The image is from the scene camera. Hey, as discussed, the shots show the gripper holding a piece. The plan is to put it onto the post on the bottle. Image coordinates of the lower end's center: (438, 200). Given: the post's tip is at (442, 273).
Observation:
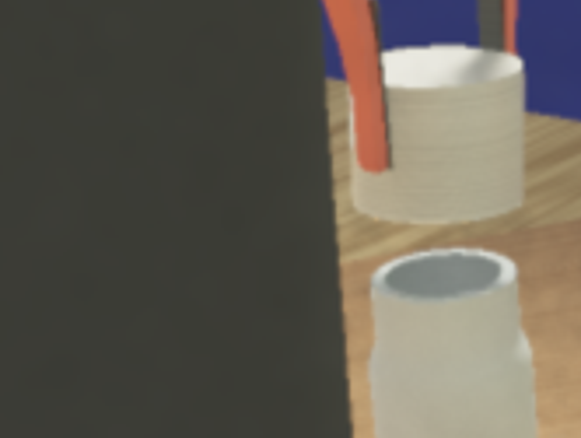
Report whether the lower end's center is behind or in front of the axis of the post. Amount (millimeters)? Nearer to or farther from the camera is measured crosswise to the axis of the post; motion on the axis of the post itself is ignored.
Can't tell exactly from this view: probably between 5.0 mm in front and 5.0 mm behind. I'd look again from closer, or from another side.

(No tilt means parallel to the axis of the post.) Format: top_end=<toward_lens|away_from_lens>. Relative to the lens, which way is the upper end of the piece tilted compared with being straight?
top_end=away_from_lens

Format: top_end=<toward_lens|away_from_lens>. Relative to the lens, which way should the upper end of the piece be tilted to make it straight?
top_end=toward_lens
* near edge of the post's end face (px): (444, 298)
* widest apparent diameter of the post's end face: 140 px
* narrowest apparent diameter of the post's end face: 48 px
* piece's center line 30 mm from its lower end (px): (435, 68)
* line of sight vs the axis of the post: 70 degrees
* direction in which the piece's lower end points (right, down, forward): [0.05, 0.94, 0.35]
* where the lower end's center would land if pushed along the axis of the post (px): (444, 273)
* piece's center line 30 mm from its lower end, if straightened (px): (427, 70)
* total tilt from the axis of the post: 5 degrees
